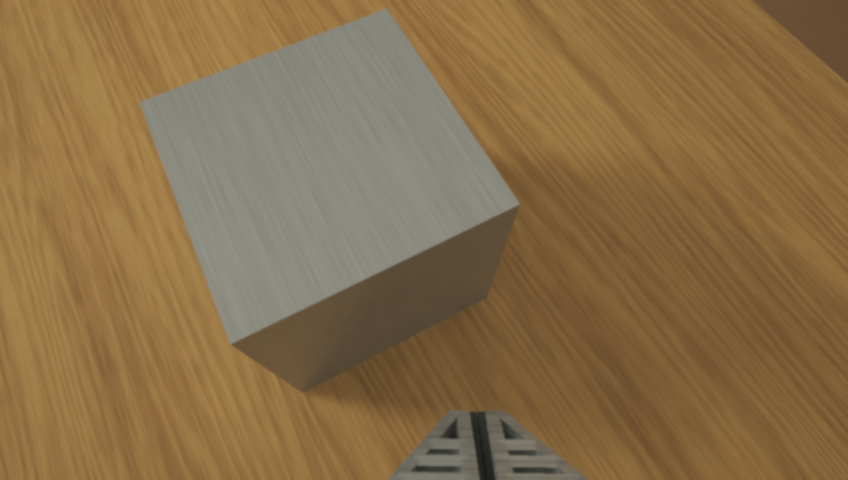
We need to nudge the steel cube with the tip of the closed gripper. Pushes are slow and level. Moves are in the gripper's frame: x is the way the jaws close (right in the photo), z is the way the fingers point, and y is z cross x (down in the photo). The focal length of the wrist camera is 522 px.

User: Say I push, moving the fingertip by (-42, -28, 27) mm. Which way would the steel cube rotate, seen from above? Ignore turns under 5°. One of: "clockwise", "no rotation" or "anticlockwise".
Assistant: clockwise

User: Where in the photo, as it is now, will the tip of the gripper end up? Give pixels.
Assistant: (287, 246)
